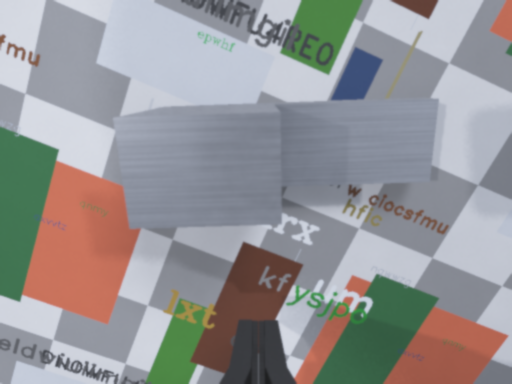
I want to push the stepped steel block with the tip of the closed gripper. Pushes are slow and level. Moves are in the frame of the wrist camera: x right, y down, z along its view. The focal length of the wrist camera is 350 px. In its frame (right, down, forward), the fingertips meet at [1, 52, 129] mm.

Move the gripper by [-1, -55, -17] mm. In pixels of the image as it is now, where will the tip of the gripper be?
[256, 182]

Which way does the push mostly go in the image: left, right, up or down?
up

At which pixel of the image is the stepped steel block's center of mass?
[253, 151]

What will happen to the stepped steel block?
It slides along with almost no turn.
